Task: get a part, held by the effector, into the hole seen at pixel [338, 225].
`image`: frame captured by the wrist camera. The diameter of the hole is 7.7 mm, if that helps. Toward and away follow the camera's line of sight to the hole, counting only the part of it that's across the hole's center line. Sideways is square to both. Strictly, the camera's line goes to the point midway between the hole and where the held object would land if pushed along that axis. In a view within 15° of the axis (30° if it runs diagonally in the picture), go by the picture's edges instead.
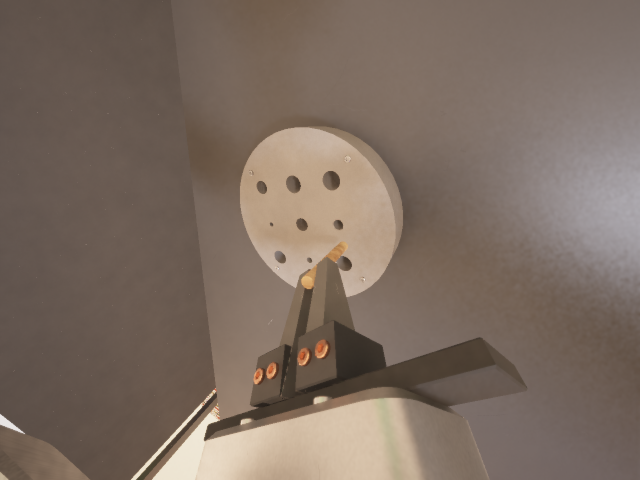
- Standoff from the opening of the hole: 11 mm
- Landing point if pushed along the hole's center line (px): (349, 239)
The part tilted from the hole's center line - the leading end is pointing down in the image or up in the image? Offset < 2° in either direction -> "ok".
ok
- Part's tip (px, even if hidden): (343, 245)
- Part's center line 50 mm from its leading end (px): (313, 276)
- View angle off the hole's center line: 33°
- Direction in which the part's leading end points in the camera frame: [0.38, -0.28, 0.88]
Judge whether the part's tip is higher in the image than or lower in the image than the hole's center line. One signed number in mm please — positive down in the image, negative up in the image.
13
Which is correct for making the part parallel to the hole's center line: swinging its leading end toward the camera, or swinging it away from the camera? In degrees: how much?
Toward, 11°
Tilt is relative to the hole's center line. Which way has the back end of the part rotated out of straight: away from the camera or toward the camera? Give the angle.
Toward the camera, 11°
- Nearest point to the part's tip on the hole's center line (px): (331, 230)
